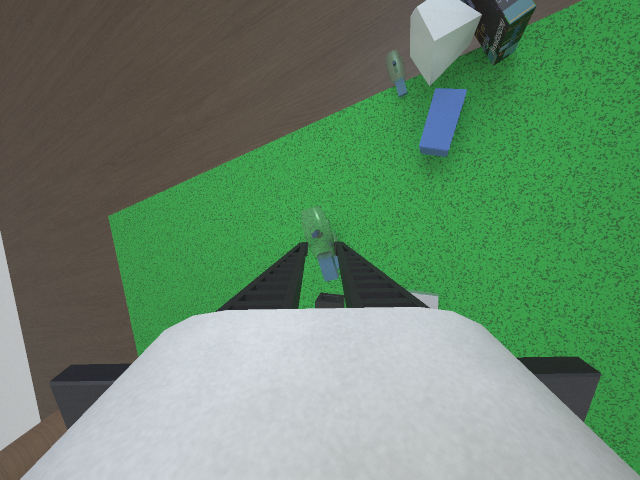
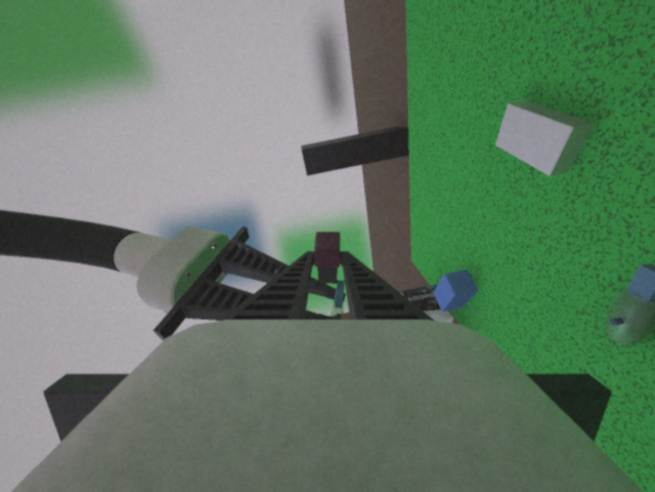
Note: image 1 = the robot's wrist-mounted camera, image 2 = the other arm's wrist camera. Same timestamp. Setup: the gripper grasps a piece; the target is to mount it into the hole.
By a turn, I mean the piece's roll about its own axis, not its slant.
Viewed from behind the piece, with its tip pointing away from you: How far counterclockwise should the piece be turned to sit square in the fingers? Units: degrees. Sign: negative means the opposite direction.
12.9
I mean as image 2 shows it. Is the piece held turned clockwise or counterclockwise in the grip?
counterclockwise
